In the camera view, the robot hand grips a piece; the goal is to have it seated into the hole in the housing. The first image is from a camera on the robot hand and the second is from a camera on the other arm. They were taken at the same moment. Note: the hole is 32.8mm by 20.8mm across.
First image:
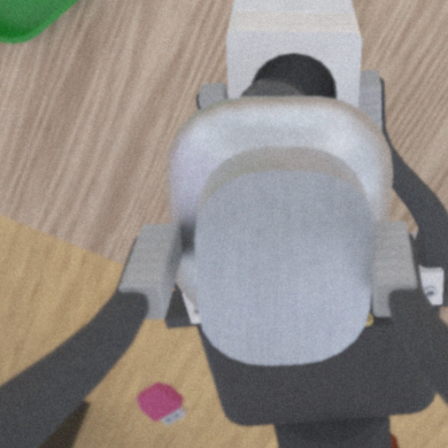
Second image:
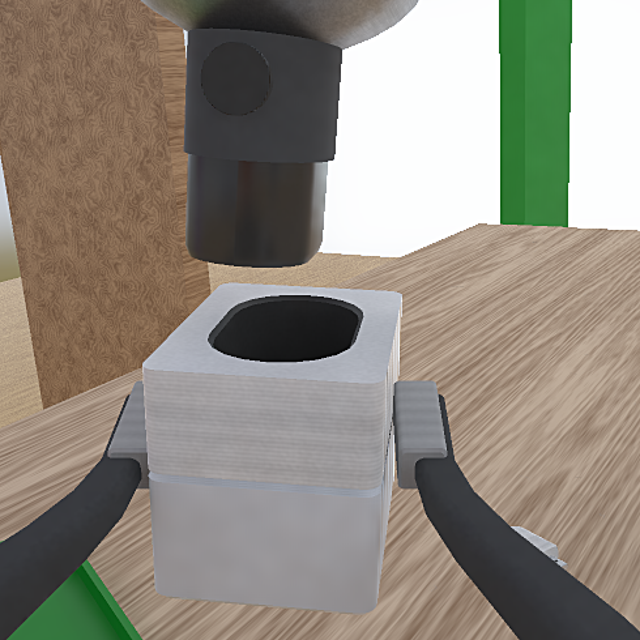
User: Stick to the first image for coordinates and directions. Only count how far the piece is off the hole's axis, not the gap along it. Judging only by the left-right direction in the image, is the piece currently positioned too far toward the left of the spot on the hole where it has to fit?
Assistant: Yes

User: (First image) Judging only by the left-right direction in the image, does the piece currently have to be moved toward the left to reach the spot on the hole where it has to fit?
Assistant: No

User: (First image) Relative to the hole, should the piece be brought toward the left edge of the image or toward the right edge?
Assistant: It should be brought toward the right edge.

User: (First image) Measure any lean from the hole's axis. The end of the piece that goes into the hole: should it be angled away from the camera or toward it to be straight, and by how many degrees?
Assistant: Toward the camera, 4°

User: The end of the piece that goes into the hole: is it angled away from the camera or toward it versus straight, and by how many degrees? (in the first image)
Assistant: Away from the camera, 4°

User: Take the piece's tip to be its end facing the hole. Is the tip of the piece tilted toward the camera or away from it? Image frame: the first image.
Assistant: away

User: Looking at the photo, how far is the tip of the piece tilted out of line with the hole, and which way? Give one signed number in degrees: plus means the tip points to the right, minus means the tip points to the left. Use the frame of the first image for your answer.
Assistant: -3°

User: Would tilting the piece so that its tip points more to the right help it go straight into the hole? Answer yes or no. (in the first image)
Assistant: yes

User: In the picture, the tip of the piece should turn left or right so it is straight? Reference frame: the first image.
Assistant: right

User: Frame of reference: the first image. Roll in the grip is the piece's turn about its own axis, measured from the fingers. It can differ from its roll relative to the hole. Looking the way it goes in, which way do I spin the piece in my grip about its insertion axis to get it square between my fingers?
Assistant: Counterclockwise

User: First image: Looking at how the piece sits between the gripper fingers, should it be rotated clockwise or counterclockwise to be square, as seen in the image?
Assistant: Counterclockwise

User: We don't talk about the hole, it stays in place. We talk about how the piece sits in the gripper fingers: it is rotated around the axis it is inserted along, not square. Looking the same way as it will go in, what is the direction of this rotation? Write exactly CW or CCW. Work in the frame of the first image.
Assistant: CW
